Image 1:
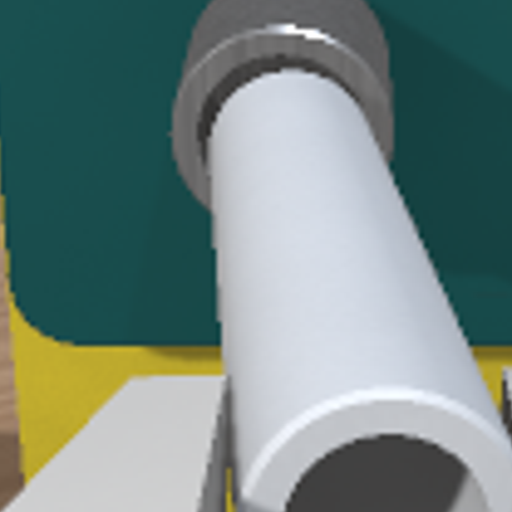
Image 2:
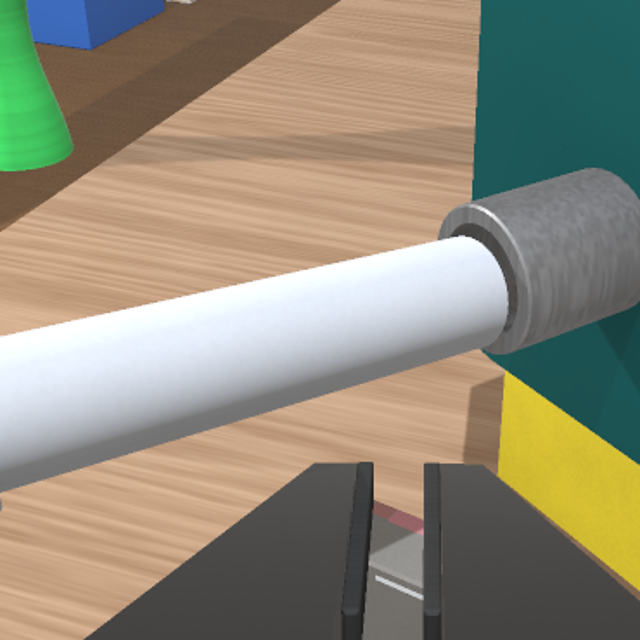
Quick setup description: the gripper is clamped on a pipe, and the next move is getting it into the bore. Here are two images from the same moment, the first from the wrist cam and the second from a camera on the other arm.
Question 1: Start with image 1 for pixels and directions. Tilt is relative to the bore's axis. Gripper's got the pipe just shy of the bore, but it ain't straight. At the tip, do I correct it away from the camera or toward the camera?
Toward

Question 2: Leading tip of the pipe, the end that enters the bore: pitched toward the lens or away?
Away

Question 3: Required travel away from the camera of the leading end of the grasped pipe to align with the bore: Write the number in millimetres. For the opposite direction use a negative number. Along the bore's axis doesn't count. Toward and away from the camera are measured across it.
-1

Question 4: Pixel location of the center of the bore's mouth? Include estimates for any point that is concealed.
x=282, y=136

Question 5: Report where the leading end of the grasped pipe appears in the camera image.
x=290, y=151

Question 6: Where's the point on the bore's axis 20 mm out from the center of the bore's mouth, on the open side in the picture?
x=276, y=201

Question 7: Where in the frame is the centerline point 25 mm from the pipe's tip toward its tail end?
x=305, y=208

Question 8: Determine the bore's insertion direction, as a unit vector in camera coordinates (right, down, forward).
[0.00, -0.46, 0.89]

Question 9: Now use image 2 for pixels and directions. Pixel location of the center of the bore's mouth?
x=480, y=281

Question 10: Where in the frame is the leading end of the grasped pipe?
x=468, y=292

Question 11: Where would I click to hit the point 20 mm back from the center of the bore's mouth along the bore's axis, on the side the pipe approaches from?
x=373, y=316

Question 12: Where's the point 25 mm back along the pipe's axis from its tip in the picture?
x=339, y=326

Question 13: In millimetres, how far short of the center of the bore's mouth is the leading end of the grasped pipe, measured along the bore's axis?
3 mm

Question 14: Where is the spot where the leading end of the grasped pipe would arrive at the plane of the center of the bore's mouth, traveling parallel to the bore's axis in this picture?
x=483, y=287

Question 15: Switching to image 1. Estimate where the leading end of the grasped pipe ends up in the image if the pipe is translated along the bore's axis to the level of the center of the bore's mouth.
x=291, y=142
